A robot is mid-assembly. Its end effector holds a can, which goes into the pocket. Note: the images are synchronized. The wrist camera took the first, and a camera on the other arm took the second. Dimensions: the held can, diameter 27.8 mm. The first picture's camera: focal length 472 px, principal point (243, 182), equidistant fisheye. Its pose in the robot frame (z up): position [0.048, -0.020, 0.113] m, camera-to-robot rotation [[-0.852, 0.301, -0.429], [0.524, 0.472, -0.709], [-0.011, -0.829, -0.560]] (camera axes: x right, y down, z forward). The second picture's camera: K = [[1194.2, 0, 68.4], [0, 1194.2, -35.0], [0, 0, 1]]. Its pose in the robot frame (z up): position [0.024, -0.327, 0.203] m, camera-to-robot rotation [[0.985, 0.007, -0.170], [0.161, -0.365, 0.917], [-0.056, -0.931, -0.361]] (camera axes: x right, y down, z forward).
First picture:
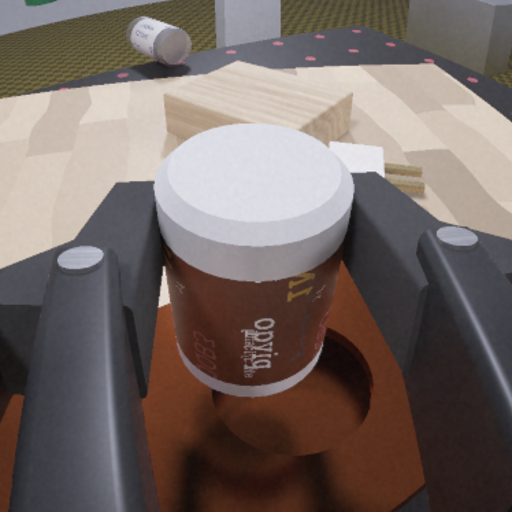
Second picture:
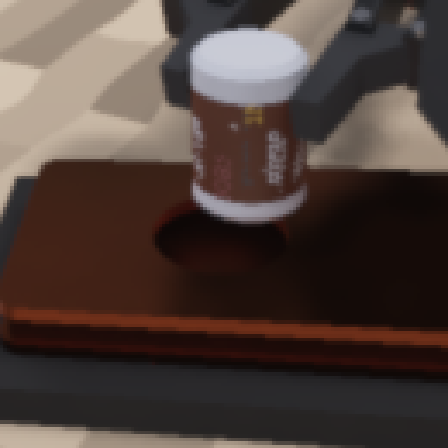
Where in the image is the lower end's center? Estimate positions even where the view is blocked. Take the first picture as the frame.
(249, 339)
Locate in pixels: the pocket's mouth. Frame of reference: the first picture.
(293, 381)
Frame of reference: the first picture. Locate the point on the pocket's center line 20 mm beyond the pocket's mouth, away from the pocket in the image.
(300, 325)
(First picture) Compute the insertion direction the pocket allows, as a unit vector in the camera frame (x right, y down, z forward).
[0.01, 0.83, 0.56]
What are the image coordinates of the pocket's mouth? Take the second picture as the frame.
(219, 233)
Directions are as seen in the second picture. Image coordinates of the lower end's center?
(248, 196)
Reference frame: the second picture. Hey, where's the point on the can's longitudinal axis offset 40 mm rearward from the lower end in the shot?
(248, 49)
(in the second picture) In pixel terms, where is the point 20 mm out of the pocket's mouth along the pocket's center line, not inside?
(219, 166)
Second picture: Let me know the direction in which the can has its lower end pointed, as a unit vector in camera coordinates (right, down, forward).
[0.05, 0.94, 0.33]
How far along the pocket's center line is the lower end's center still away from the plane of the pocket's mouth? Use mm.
14.9 mm
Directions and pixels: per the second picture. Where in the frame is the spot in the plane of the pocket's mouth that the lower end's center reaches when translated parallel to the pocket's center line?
(248, 247)
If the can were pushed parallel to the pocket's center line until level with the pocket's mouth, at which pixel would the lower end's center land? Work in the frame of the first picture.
(249, 379)
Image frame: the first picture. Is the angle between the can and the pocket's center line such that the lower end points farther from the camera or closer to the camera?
Farther
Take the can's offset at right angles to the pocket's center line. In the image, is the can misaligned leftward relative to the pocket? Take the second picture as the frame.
No
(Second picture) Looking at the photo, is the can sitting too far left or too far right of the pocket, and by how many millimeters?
Too far right, 7.4 mm
